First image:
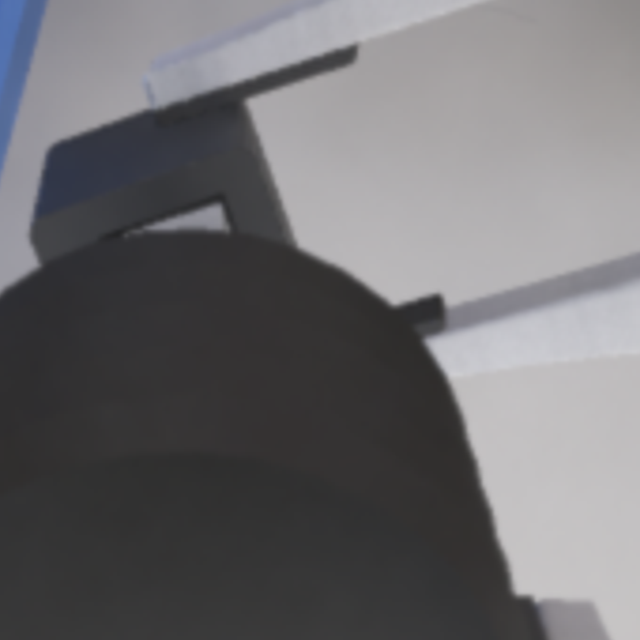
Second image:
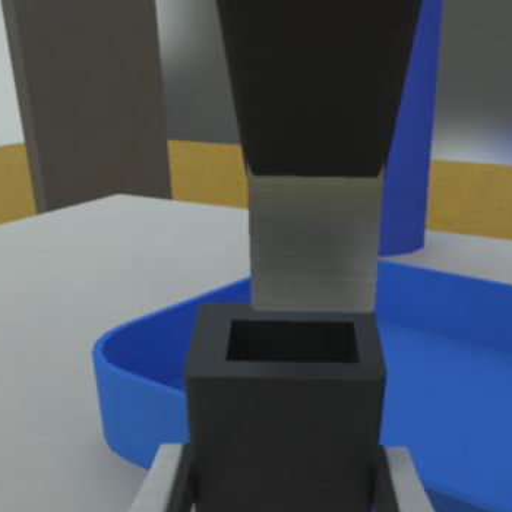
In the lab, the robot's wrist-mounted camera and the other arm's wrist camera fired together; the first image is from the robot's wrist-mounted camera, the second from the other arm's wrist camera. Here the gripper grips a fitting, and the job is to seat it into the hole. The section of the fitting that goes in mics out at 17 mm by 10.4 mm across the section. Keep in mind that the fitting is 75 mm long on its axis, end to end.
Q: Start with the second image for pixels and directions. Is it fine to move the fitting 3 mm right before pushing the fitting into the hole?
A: Not yet. That move goes the wrong way. Swing the fitting's back end 2 degrees towards the camera, pivoting on its tip. Move the fitting 3 mm left. Then push it straight in.
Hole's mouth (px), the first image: (195, 304)
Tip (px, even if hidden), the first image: (195, 301)
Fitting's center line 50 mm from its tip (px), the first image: (188, 552)
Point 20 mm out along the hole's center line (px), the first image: (200, 377)
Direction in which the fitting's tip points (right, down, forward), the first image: [-0.01, -0.42, 0.91]
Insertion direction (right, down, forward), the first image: [-0.04, -0.39, 0.92]
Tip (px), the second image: (312, 297)
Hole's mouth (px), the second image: (292, 340)
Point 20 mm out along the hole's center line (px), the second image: (295, 212)
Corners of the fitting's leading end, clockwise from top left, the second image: (259, 282), (366, 284), (370, 312), (254, 310)
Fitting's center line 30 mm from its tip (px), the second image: (317, 71)
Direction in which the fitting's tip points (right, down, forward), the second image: [-0.01, 0.85, 0.52]
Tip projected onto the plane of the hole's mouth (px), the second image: (311, 343)
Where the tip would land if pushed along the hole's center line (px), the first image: (193, 276)
